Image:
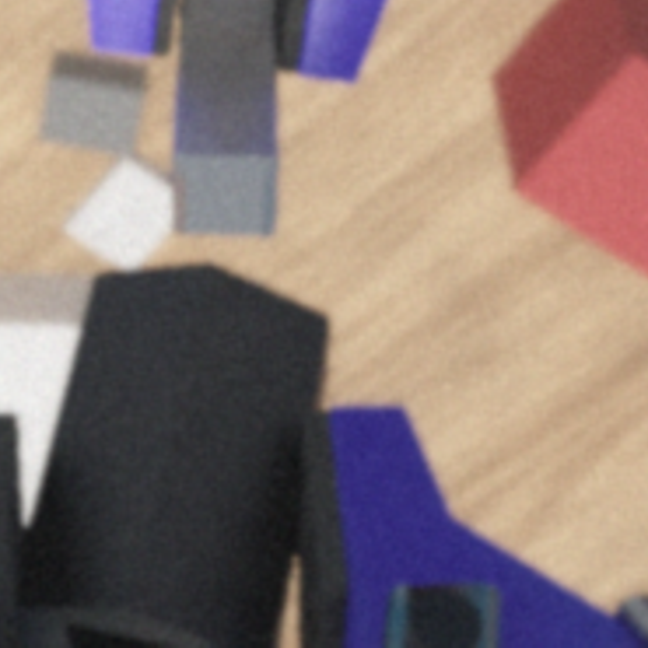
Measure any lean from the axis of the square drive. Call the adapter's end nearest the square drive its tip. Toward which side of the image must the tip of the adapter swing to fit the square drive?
Left

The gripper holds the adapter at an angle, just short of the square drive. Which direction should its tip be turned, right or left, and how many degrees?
Left, 10.5 degrees

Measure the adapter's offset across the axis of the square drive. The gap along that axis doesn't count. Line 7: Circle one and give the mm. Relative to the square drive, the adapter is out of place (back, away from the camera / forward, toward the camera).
Forward, toward the camera, 6.6 mm

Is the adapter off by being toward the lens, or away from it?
Toward the lens, 6.6 mm.

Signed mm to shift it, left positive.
-0.6 mm

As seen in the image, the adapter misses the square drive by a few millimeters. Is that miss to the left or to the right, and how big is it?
To the left, 0.6 mm

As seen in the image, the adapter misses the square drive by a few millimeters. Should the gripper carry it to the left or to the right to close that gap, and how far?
To the right, 0.6 mm

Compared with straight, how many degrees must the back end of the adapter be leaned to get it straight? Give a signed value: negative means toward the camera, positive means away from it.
-18.2°
